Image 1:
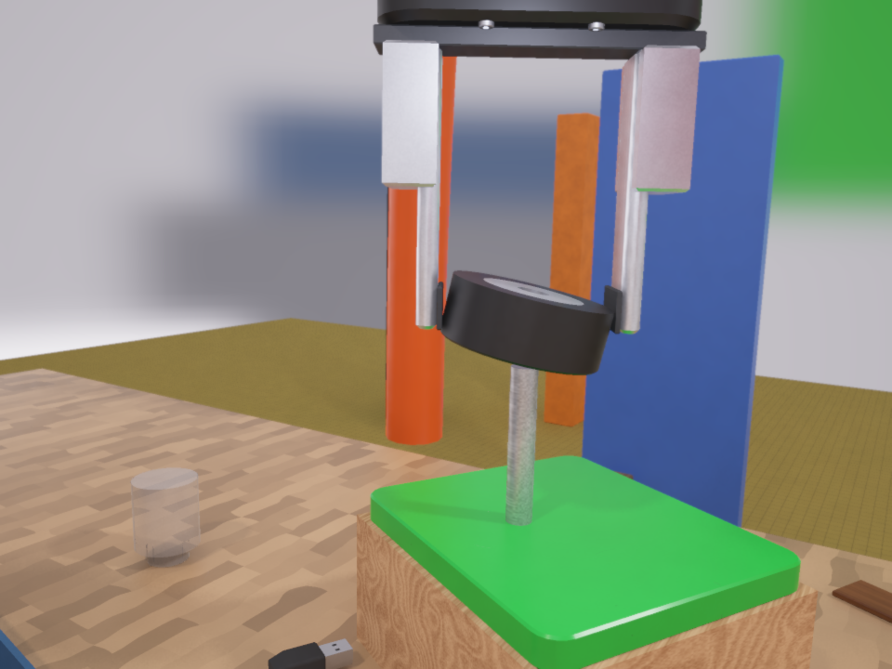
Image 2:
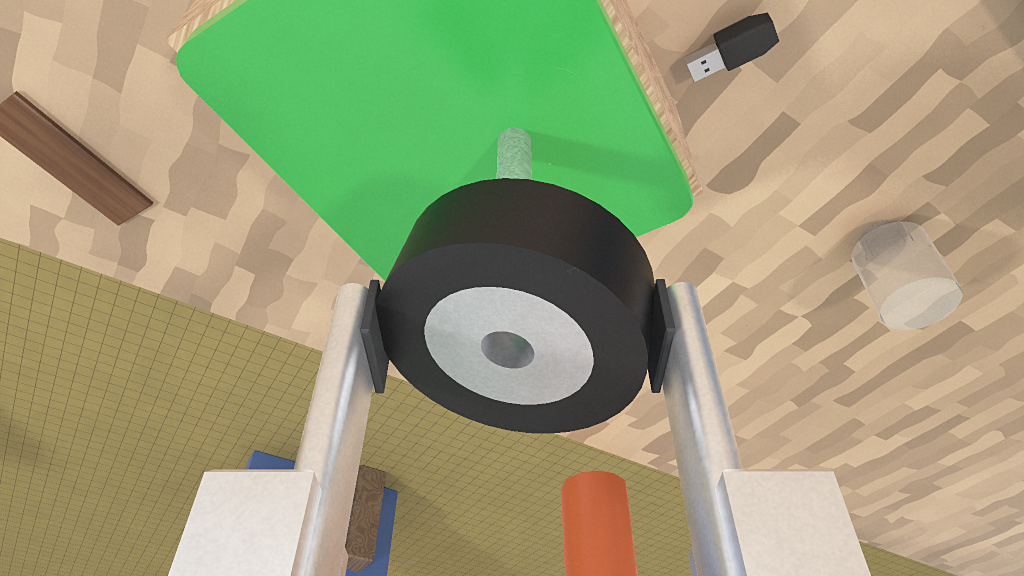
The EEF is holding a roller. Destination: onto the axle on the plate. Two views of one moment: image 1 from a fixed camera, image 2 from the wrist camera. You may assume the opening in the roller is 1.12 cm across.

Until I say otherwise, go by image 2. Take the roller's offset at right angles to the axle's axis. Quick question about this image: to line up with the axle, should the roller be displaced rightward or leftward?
It should be displaced leftward.
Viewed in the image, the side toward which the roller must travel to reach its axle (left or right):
Left
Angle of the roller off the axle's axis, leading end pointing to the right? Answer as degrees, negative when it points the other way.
12
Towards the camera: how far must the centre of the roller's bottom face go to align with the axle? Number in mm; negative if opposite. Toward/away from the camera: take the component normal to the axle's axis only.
-6.2
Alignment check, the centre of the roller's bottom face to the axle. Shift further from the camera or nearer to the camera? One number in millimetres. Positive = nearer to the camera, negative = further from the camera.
-6.2
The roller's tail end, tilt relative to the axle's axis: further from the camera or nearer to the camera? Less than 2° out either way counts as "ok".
ok
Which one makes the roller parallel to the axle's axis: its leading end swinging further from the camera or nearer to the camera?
Nearer
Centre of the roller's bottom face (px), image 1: (518, 349)
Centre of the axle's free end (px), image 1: (524, 366)
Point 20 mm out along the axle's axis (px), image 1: (526, 310)
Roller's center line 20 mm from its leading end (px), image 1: (532, 293)
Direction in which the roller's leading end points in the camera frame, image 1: [-0.23, 0.96, 0.19]
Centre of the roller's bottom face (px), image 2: (527, 281)
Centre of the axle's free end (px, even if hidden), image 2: (514, 278)
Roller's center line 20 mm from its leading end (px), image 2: (508, 347)
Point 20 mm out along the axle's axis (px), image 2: (513, 343)
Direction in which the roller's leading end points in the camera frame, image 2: [0.21, -0.68, 0.70]
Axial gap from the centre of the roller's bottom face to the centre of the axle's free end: 7.1 mm
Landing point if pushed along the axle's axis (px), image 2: (527, 259)
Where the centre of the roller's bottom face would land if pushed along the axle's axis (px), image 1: (517, 369)
